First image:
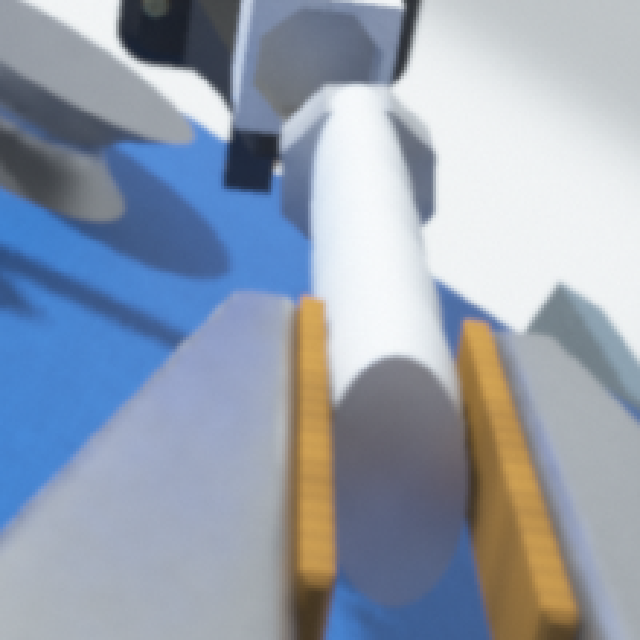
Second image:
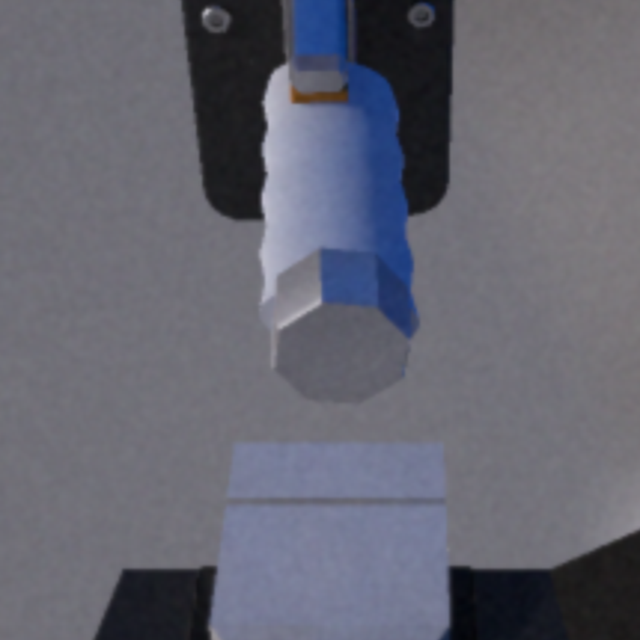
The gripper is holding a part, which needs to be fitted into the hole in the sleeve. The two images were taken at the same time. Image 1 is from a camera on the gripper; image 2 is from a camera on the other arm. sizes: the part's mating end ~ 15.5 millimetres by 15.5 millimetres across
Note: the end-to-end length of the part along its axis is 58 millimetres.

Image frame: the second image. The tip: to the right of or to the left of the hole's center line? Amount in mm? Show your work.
Tip at (341, 355), hole at (342, 519)
Gap along the axis ≈ 29.1 mm
Pushed straight in, it lands at (332, 530)
Its miss has a component of 9.4 px to the left
Scale that way ≈ 10.15 px/mm
Offset = 9.4 / 10.15 = 0.9 mm
So: 0.9 mm left
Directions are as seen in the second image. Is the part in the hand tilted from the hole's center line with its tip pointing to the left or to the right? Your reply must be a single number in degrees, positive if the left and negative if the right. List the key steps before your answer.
Tip at (341, 355)
50 mm back along its center line: (332, 119)
If it were straight, that would be at (352, 142)
The difference has a component of 21.4 px to the left
At about 7.18 px/mm, that's 21.4 / 7.18 = 3.0 mm
Its back end leans asin(3.0 / 50) = 3° that way, so its tip points to the right
So: -3
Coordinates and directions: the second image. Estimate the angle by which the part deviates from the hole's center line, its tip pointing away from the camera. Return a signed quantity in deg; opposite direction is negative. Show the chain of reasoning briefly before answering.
Tip at (341, 355)
50 mm back along its center line: (332, 119)
If it were straight, that would be at (352, 142)
The difference has a component of 22.6 px nearer to the camera
At about 6.5 px/mm, that's 22.6 / 6.5 = 3.5 mm
Its back end leans asin(3.5 / 50) = 4° that way, so its tip points further from the camera
So: 4
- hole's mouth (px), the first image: (317, 68)
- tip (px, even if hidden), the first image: (354, 152)
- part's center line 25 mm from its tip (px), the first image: (366, 250)
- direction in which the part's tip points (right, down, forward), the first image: [0.06, -0.24, 0.97]
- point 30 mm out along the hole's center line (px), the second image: (350, 339)
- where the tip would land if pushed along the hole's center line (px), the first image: (331, 62)
